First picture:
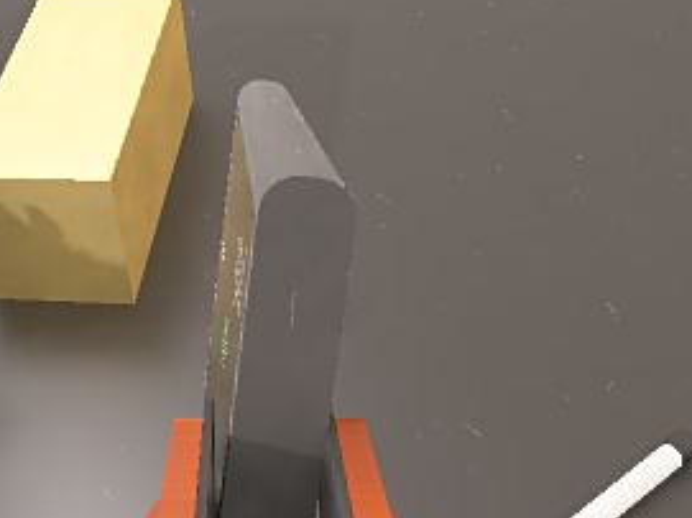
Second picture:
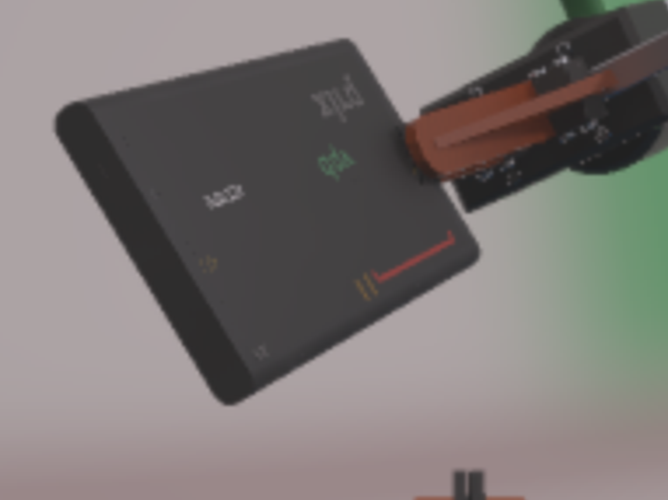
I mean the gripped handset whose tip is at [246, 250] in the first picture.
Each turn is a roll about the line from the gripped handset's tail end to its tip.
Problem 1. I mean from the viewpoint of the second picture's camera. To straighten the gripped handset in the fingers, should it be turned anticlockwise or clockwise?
Clockwise
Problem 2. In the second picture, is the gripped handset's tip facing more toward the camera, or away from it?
Toward
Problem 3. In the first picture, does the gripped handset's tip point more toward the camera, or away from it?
Away
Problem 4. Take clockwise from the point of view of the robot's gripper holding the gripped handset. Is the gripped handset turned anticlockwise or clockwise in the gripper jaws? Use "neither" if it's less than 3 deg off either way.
Clockwise
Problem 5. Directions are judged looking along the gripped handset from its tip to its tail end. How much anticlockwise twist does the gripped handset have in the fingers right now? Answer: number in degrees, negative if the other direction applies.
7
